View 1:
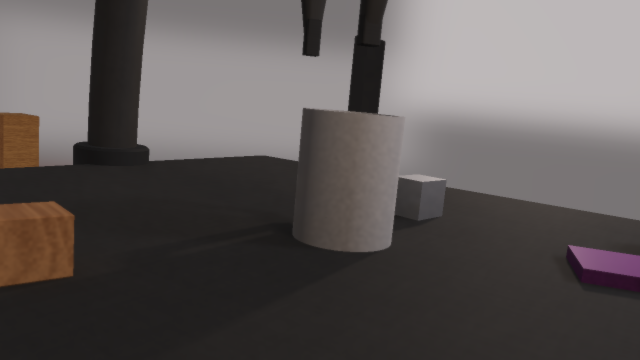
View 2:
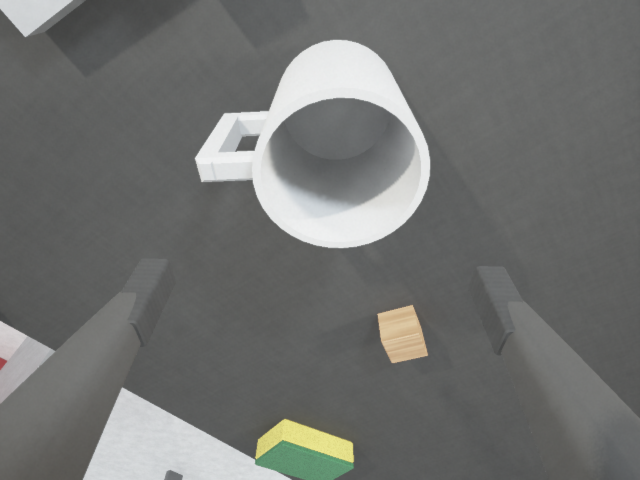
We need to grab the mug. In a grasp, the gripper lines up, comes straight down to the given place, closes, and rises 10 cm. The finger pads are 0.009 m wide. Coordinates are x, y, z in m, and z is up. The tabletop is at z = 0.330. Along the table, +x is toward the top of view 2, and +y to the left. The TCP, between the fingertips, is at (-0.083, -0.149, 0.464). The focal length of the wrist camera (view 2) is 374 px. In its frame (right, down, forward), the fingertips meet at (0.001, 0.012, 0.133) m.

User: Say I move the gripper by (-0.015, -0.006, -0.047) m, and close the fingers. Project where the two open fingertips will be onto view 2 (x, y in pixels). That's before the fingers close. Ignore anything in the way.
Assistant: (225, 228) and (446, 232)

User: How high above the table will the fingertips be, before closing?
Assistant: 0.087 m

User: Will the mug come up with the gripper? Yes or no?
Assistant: No

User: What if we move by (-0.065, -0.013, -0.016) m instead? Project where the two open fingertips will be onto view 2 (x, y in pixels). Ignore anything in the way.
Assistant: (241, 347) and (455, 352)

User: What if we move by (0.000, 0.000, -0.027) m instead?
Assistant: (195, 226) and (451, 232)

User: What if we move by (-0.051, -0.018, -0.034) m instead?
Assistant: (254, 300) and (462, 305)

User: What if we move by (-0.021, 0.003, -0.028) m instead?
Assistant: (197, 262) and (433, 268)
